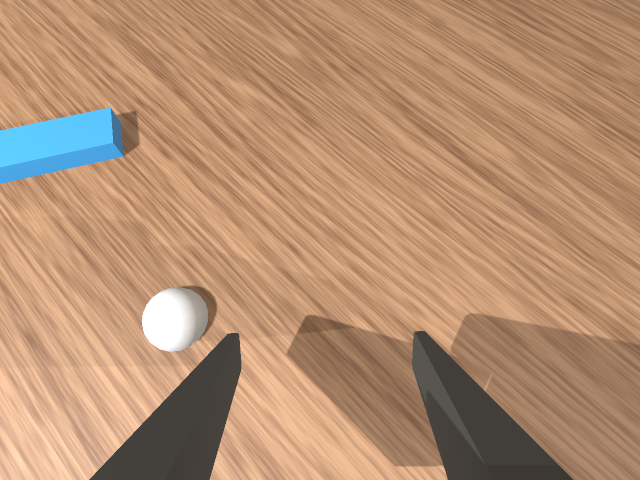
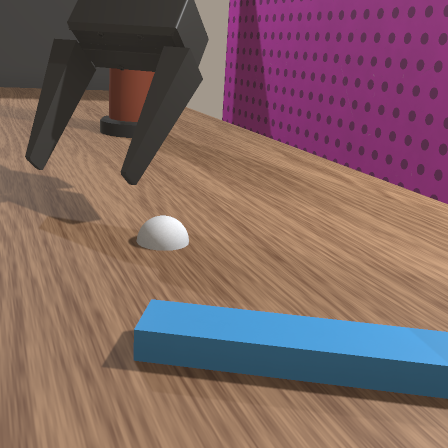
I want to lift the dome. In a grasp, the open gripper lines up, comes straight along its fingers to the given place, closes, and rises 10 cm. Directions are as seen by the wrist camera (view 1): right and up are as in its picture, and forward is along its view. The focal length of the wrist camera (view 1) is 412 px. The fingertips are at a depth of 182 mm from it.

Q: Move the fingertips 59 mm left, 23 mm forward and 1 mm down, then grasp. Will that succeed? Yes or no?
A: No
